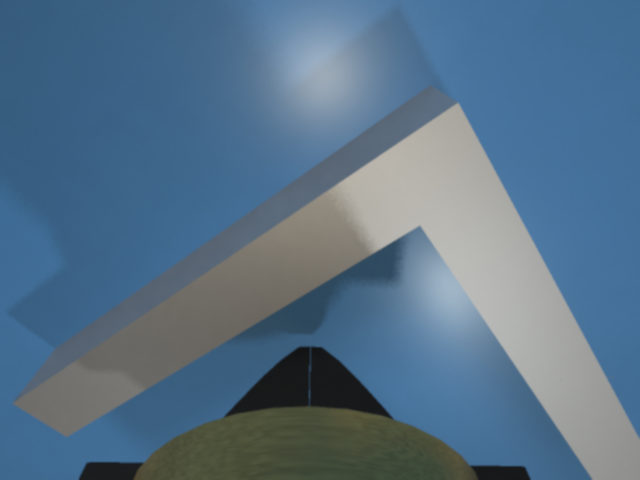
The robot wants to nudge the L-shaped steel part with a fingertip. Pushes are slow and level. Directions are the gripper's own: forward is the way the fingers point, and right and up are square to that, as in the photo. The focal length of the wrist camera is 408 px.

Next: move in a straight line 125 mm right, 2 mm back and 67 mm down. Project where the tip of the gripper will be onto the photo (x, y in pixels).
(612, 476)

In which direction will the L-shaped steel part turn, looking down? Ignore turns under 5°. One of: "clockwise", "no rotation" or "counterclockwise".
no rotation
